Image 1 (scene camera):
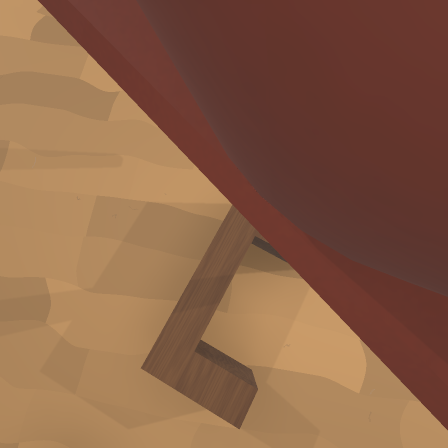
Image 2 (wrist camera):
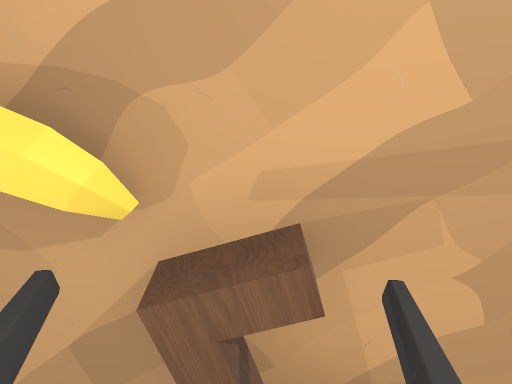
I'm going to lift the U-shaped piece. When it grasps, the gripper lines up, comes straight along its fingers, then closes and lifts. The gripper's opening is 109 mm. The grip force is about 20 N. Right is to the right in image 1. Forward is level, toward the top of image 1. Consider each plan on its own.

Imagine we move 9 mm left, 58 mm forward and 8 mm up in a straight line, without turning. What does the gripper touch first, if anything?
Nothing

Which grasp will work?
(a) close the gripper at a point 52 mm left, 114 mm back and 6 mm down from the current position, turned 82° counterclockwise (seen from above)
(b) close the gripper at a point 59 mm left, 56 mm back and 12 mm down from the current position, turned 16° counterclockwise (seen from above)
(b)

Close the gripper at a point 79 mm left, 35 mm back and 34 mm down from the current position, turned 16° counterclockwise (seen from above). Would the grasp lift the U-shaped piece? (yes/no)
yes
